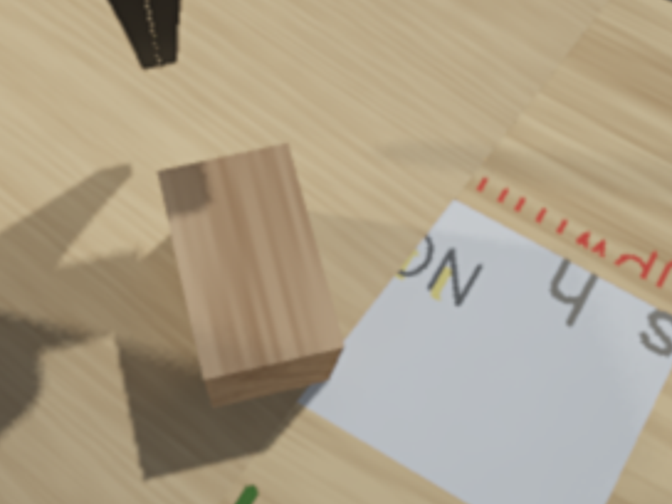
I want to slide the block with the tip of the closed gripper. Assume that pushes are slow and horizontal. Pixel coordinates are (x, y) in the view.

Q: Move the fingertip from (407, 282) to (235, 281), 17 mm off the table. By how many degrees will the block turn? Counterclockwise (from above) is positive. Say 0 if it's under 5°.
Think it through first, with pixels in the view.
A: In the view, it goes mostly left.
The center of mass is at (248, 282).
The push's line passes through the center of mass.
Pushing left, through the center of mass, slides it with almost no turn.
Answer: 0
